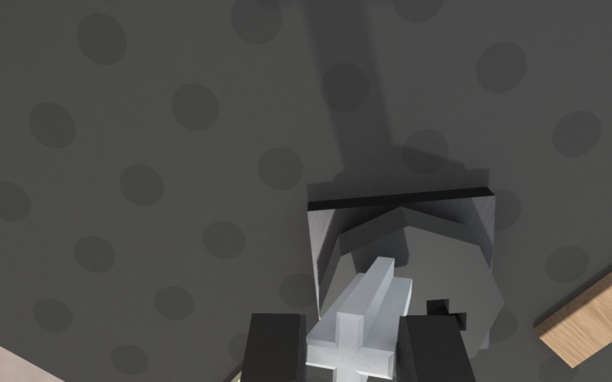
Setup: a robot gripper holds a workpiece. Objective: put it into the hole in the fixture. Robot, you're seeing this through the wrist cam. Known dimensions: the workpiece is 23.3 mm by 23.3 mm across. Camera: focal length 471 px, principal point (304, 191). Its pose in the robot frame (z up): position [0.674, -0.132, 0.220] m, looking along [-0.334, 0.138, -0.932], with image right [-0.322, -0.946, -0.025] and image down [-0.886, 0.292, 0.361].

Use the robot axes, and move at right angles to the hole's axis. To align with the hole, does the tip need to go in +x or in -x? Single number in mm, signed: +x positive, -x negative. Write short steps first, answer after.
Move right ≈ 17.2 mm, along [0.01, -1.00, 0.00]
Move away from the camera ≈ 32.9 mm, along [-1.00, -0.01, 0.00]
x: 17.2 × 0.01 + 32.9 × -1.0 = -32.7 mm
Final answer: -32.7

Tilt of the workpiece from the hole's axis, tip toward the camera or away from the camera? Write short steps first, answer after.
Tip at (384, 283)
50 mm back along its center line: (369, 314)
If it were straight, that would be at (404, 361)
The difference has a component of 46.6 px toward the camera
At about 2.42 px/mm, that's 46.6 / 2.42 = 19.3 mm
Its tail end leans asin(19.3 / 50) = 23° that way, so its tip points away from the camera
Final answer: away

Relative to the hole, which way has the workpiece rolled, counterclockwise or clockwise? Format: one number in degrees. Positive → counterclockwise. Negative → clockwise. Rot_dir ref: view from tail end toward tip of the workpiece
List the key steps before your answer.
Across its tip, its midline runs from (361, 280) to (409, 285)
Matched to the hole, that would run from (361, 282) to (409, 283)
So it's rolled about 6° clockwise
Final answer: -6

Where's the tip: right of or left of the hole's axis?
left

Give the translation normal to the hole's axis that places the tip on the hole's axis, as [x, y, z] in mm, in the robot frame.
[-32.7, -17.6, 0.0]

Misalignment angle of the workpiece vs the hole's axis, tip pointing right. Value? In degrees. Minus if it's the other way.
7

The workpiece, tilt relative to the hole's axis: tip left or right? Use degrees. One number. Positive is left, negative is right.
-7

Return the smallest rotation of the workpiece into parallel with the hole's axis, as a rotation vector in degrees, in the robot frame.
[8, -23, 0]

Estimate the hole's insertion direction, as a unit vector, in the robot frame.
[0.00, 0.00, -1.00]

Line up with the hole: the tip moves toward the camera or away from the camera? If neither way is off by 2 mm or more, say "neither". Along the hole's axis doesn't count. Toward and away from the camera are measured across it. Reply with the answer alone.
away

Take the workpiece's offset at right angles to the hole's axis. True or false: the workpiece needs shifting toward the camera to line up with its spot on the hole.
False

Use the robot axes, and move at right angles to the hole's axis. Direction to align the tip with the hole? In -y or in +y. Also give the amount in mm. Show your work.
Move right ≈ 17.2 mm, along [0.01, -1.00, 0.00]
Move away from the camera ≈ 32.9 mm, along [-1.00, -0.01, 0.00]
y: 17.2 × -1.0 + 32.9 × -0.01 = -17.5 mm
Final answer: -y, 17.5 mm
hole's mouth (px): (437, 323)
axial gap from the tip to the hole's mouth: 5.8 mm
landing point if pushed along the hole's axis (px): (383, 276)
